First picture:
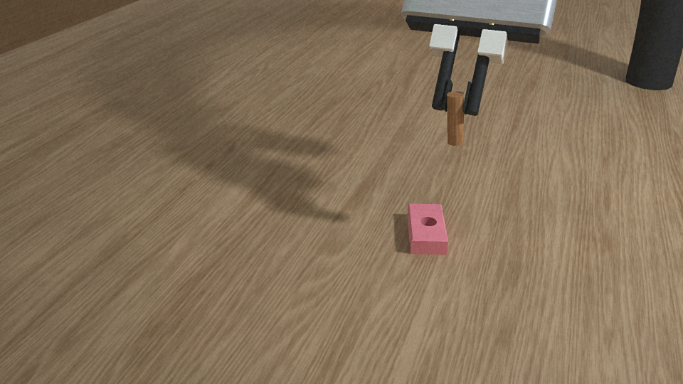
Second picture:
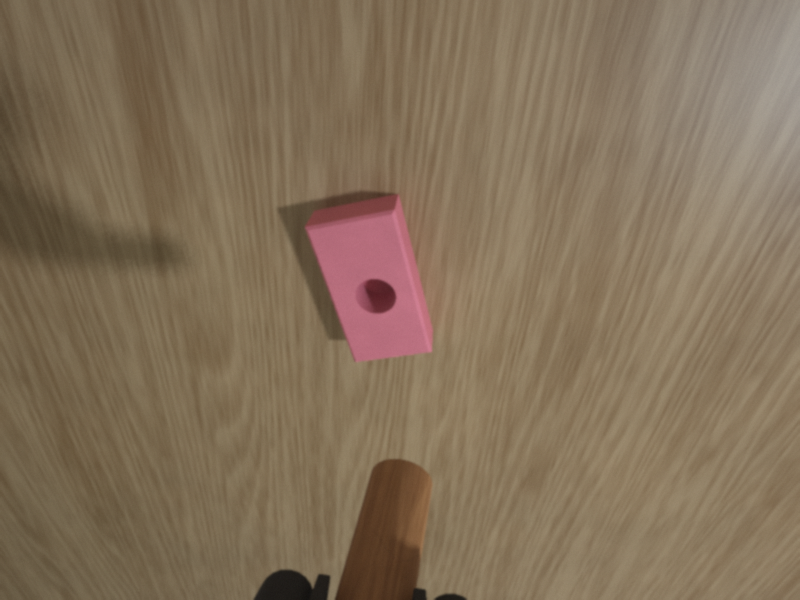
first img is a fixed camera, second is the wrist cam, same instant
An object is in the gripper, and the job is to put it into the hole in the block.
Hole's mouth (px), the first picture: (428, 221)
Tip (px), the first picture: (455, 142)
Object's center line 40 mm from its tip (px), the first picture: (455, 99)
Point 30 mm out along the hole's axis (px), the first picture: (431, 194)
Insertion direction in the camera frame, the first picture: [0.00, 0.86, 0.52]
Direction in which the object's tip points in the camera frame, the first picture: [0.09, 0.87, 0.48]
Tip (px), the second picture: (401, 480)
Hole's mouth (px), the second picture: (375, 296)
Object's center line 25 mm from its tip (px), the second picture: (376, 592)
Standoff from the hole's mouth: 84 mm
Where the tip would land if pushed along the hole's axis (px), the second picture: (420, 287)
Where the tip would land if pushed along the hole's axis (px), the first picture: (446, 221)

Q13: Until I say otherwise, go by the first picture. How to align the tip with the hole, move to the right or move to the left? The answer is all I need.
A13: Left

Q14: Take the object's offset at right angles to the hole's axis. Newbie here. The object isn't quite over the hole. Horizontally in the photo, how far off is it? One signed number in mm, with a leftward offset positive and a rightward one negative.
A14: -17 mm
